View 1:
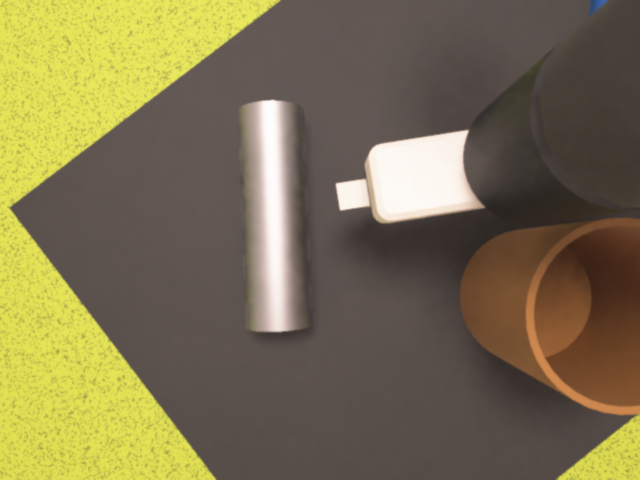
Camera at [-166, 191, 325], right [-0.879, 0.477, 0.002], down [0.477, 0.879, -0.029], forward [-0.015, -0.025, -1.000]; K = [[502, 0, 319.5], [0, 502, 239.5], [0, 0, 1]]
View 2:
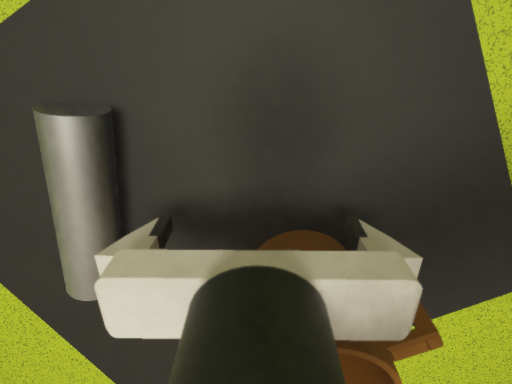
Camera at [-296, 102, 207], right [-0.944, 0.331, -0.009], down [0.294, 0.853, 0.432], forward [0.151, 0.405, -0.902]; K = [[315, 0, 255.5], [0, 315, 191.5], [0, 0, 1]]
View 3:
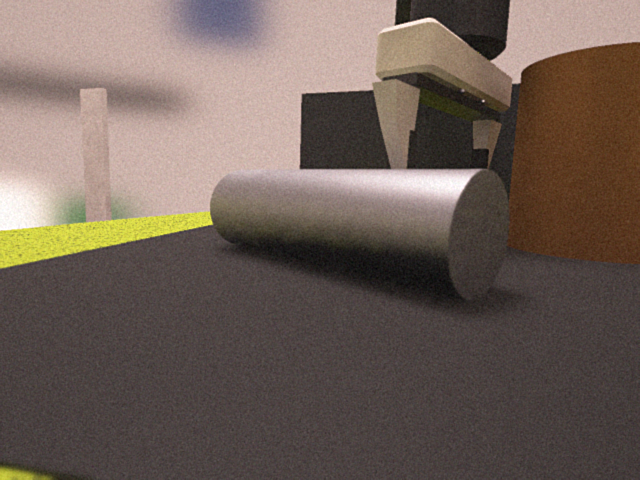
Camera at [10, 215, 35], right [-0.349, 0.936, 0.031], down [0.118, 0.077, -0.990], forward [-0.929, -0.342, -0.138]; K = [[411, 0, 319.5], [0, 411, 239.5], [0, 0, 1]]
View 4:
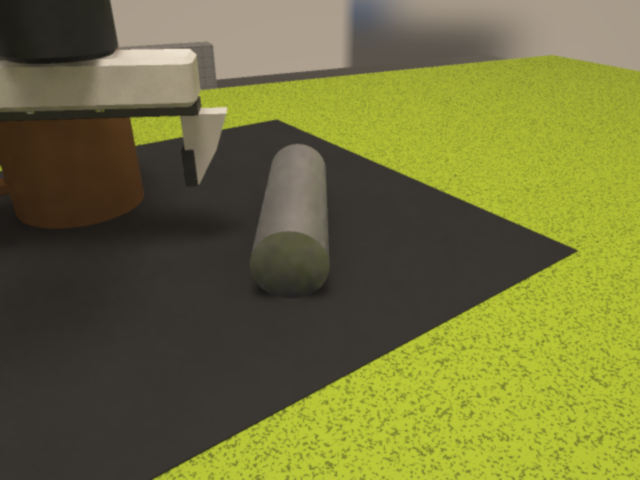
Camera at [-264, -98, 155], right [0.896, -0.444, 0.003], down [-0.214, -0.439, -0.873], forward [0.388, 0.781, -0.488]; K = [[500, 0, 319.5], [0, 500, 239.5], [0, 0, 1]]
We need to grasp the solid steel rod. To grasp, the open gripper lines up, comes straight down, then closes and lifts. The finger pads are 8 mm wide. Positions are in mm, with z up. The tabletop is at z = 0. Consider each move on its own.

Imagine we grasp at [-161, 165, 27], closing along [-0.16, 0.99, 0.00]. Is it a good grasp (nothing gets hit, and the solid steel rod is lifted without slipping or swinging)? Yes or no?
No

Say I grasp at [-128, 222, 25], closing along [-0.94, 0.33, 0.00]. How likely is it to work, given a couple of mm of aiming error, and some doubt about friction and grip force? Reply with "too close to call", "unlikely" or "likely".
unlikely

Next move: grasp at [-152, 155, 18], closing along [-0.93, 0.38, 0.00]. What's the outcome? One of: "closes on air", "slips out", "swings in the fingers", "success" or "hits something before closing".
success
